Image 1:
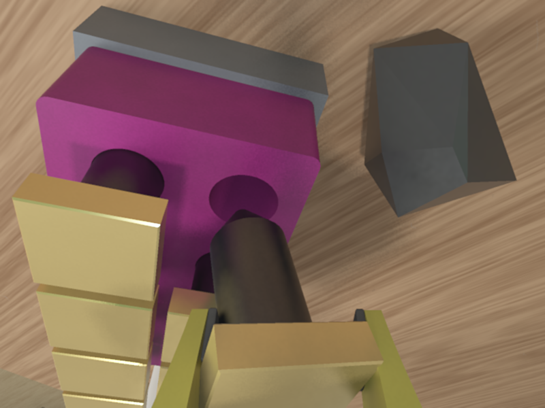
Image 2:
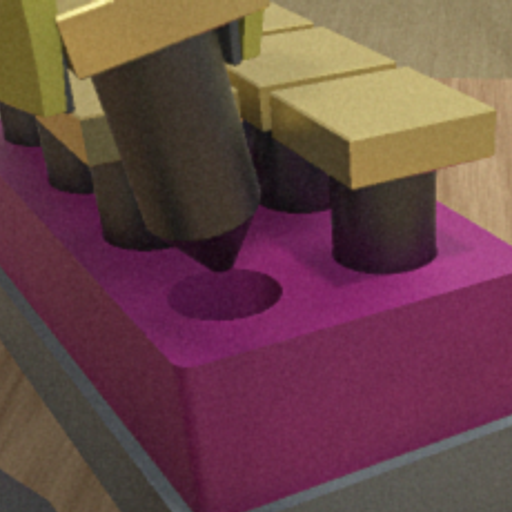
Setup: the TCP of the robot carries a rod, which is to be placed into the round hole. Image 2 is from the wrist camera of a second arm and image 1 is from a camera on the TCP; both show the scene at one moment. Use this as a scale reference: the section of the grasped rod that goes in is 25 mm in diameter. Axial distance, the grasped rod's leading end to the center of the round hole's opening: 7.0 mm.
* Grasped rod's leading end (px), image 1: (241, 215)
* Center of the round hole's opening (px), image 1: (243, 202)
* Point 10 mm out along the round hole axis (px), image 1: (241, 221)
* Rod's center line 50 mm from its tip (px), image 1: (268, 342)
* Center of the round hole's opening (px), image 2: (225, 293)
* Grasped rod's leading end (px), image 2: (222, 264)
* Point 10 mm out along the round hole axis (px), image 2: (219, 252)
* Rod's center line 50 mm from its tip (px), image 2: (149, 43)
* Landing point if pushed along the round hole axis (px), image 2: (225, 293)
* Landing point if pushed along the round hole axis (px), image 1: (243, 202)
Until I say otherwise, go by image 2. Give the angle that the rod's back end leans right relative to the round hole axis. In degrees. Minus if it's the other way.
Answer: -9
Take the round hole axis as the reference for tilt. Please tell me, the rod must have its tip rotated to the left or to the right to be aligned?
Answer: To the left.
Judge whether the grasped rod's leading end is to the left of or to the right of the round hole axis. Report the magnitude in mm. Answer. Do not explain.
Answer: 0 mm
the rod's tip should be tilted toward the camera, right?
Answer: yes
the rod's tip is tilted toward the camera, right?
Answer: no
